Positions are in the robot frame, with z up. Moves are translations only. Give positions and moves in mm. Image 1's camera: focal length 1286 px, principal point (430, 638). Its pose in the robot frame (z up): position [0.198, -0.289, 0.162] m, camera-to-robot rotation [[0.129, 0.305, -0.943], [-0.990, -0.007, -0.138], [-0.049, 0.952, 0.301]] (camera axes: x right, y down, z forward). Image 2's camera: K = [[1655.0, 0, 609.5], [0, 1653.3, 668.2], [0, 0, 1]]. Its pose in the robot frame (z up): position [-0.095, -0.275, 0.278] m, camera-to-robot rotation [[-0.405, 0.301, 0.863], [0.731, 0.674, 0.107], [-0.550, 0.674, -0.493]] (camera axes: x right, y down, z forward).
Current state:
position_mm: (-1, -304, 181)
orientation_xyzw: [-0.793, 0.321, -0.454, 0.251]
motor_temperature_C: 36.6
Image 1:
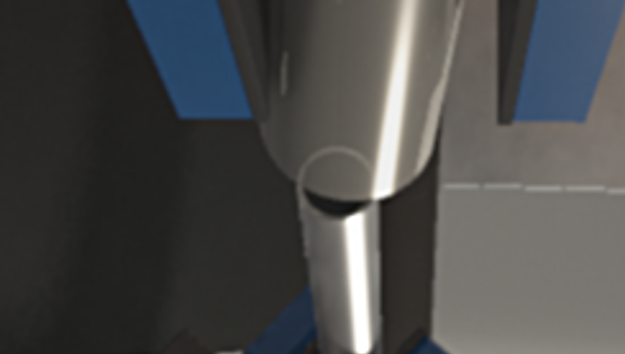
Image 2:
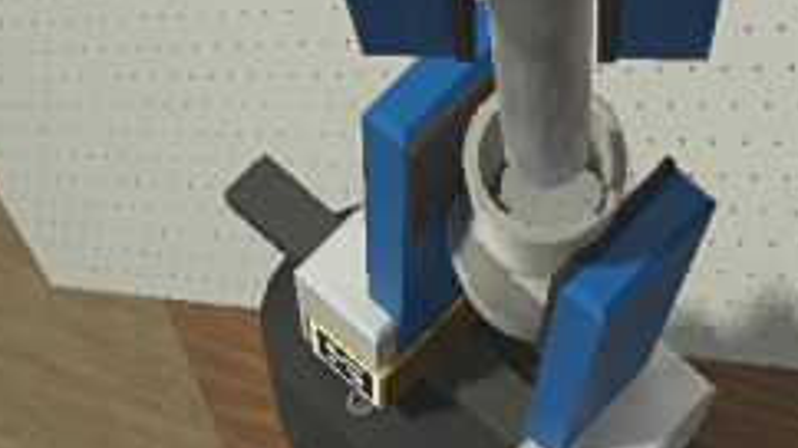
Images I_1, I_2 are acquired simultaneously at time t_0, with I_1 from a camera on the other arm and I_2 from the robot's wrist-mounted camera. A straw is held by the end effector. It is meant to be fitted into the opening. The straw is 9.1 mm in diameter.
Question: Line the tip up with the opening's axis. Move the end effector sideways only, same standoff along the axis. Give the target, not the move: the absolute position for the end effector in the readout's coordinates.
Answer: (-1, -304, 181)
